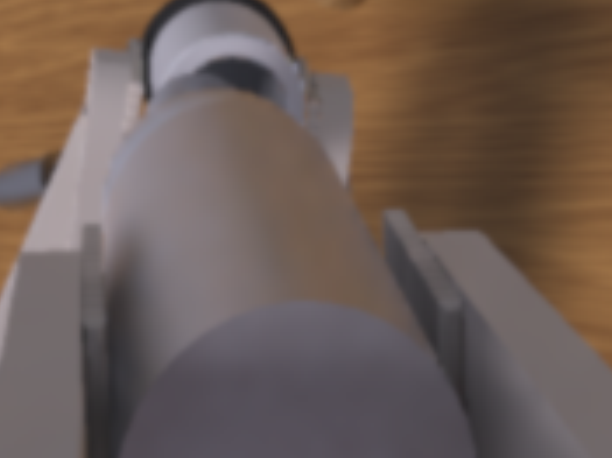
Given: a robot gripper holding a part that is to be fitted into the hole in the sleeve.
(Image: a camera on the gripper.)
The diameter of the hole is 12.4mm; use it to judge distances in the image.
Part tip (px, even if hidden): (195, 122)
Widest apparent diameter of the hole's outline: 104 px
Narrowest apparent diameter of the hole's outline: 101 px
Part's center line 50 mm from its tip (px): (240, 290)
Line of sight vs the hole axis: 16°
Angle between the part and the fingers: 1°
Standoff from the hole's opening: 5.3 mm
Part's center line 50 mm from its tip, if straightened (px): (241, 284)
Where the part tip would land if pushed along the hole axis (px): (192, 110)
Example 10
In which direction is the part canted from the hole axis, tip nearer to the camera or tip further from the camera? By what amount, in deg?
Nearer, 1°
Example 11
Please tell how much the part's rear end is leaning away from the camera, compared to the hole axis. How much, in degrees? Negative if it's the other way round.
1
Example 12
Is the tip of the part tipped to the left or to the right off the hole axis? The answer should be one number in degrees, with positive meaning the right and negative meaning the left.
0
